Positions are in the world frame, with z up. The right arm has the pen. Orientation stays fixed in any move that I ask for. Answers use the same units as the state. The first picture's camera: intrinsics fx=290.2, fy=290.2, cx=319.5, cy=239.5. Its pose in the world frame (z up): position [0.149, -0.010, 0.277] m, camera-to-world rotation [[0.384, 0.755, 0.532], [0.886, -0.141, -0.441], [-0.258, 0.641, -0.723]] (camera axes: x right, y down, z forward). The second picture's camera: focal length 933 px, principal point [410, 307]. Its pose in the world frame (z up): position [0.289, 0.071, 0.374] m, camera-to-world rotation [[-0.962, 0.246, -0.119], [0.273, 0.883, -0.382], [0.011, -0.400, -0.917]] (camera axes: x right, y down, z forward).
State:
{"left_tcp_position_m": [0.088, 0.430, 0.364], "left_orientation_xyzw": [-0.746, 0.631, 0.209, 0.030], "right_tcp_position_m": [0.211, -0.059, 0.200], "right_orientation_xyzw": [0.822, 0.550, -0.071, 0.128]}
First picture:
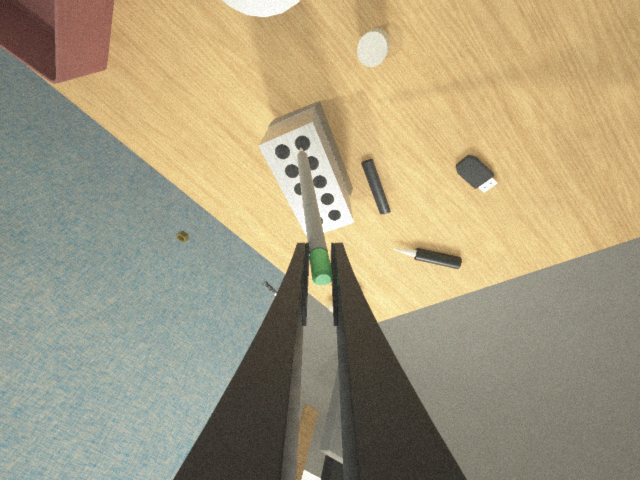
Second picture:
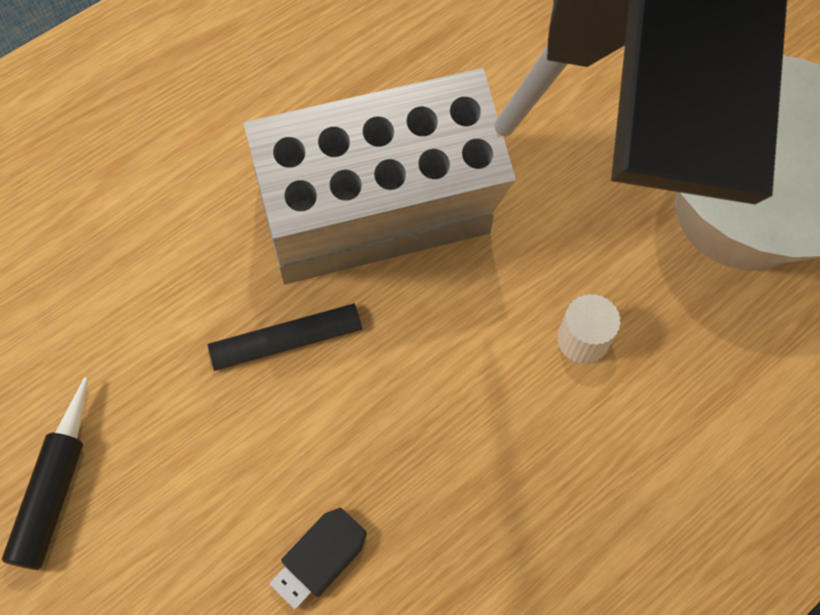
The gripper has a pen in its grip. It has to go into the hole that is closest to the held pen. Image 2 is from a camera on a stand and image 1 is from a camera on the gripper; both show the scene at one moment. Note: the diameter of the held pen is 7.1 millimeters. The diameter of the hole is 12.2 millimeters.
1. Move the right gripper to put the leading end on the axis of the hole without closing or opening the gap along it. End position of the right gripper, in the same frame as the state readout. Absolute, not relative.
[0.214, -0.061, 0.200]

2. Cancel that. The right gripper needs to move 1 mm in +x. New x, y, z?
[0.212, -0.059, 0.200]
